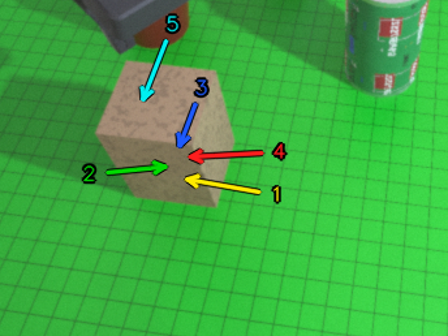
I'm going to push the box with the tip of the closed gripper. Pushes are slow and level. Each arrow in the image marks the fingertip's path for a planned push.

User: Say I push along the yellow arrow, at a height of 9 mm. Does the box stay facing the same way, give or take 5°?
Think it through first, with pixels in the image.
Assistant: The push goes from (258, 191) to (187, 179).
In the image, it goes mostly left.
The center of mass is at (173, 137). Projected to the push's height, it's at (184, 162).
The push's line passes below the center of mass.
Pushing left, below the center of mass, turns it clockwise.
Answer: No
